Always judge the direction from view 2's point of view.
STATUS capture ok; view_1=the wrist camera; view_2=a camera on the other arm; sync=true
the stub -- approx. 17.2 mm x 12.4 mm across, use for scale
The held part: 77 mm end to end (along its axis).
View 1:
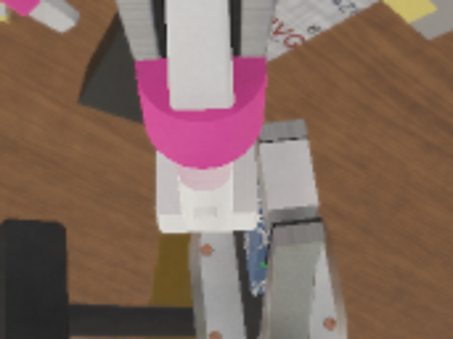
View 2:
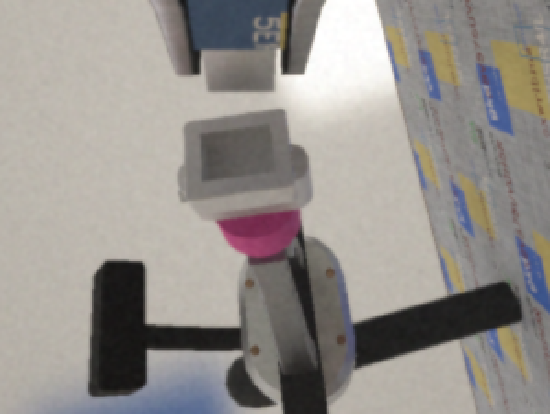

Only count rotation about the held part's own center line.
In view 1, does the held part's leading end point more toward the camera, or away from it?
away
